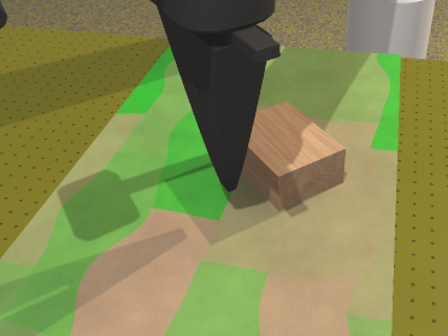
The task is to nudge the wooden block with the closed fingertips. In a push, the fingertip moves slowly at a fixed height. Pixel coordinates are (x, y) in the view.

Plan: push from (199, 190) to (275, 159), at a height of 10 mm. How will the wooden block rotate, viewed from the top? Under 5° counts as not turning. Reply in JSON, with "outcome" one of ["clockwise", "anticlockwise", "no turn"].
{"outcome": "no turn"}

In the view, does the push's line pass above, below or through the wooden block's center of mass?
Through it

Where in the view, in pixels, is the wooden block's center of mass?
(283, 152)

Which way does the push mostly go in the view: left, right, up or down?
right
